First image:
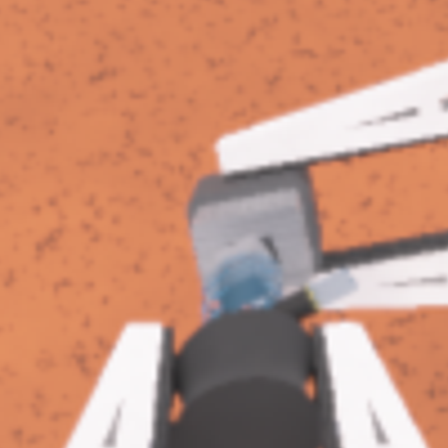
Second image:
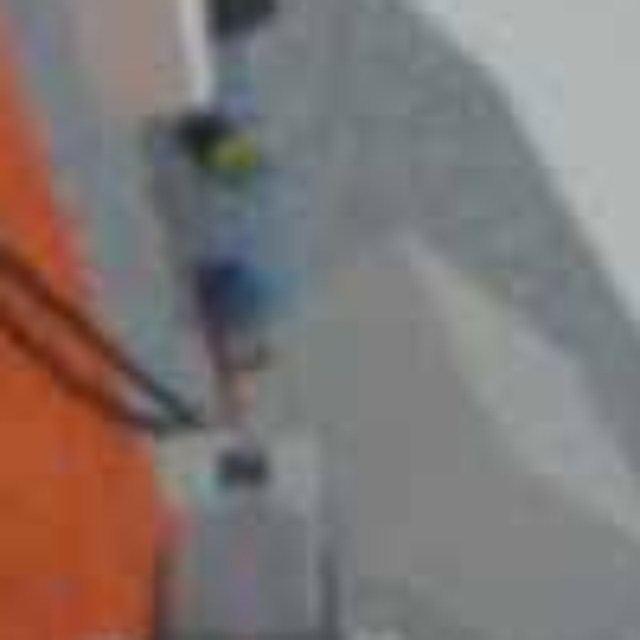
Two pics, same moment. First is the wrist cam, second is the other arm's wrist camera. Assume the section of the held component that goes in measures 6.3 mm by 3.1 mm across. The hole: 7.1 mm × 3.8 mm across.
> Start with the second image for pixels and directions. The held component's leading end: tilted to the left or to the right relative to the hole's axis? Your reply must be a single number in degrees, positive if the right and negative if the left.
10.4

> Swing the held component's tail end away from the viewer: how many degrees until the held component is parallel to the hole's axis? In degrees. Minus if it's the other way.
1.6

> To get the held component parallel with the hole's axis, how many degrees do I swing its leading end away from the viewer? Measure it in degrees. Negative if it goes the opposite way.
-1.6

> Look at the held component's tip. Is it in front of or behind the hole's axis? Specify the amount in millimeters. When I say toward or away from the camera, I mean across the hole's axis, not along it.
0.9 mm behind

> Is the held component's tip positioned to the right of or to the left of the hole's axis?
Right

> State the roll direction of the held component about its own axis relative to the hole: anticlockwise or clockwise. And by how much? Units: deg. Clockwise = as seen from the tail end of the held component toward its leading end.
17.1 deg anticlockwise
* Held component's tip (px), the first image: x=241, y=252
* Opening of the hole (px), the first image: x=250, y=253
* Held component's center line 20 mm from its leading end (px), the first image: x=242, y=326
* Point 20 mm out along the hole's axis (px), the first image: x=242, y=298
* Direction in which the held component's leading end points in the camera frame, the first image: [0.01, -0.40, 0.92]
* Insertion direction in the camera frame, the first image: [0.08, -0.24, 0.97]
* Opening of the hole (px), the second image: x=243, y=468
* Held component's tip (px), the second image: x=257, y=432
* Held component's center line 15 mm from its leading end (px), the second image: x=218, y=229
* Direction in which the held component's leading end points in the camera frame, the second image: [0.18, 0.88, 0.44]
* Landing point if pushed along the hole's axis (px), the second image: x=257, y=463
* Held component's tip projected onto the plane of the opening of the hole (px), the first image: x=242, y=247

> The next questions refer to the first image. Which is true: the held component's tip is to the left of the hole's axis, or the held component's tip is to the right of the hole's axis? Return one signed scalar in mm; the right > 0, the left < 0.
-1.1

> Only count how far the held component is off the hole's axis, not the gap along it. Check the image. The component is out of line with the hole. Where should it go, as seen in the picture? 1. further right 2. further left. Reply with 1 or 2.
1

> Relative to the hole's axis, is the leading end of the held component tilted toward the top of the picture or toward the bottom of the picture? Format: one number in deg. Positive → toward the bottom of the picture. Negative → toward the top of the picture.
-9.9
